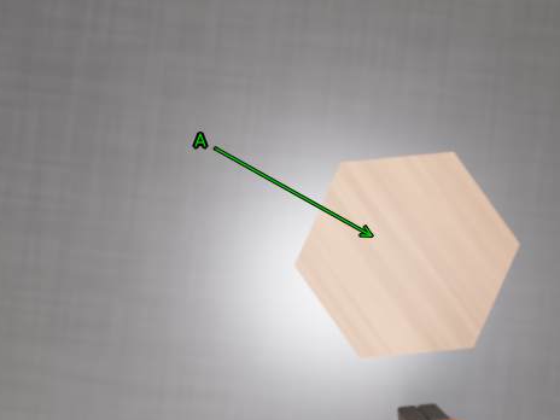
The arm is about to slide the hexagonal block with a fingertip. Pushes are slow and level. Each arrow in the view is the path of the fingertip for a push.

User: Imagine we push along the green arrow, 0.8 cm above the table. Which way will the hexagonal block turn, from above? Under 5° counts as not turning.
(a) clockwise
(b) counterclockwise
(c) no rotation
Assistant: c
